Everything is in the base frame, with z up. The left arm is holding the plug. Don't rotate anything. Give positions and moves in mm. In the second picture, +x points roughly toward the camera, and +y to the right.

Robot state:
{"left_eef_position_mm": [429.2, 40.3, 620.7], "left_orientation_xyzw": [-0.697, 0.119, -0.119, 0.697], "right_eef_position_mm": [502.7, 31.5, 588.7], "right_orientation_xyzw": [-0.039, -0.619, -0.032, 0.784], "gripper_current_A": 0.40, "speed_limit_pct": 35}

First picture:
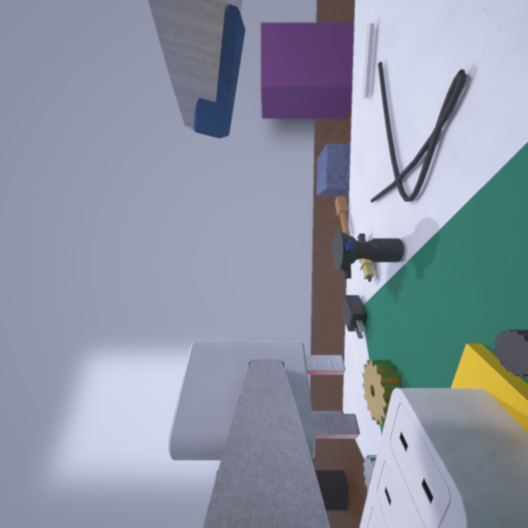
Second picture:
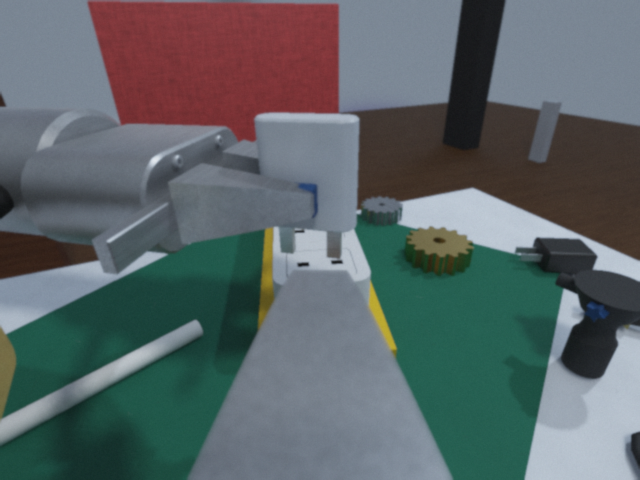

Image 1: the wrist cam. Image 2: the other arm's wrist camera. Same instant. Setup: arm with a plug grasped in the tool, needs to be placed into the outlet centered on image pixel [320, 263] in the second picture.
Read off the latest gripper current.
0.40 A

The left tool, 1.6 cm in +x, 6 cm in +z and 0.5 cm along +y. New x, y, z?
[445.2, 45.3, 680.7]

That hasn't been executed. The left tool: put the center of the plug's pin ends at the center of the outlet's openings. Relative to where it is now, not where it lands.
[-55.8, 8.8, -40.2]
